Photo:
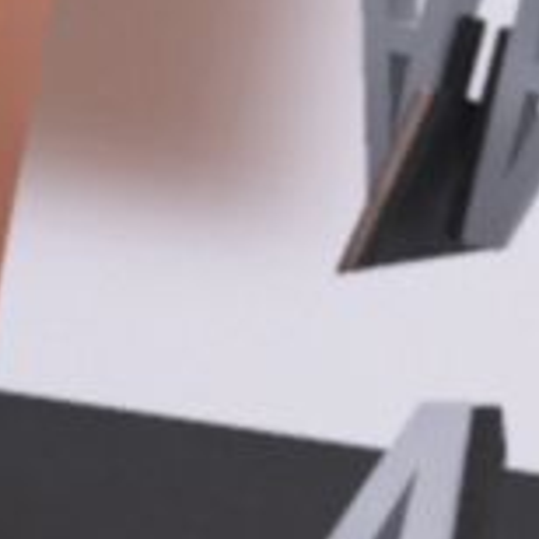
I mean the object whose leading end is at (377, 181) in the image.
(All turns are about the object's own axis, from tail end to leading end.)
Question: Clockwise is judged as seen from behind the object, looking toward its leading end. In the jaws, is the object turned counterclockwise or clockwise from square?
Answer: counterclockwise

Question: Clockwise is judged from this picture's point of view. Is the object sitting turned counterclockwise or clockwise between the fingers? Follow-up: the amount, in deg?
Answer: clockwise, 9°

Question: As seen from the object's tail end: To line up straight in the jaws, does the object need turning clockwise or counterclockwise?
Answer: clockwise
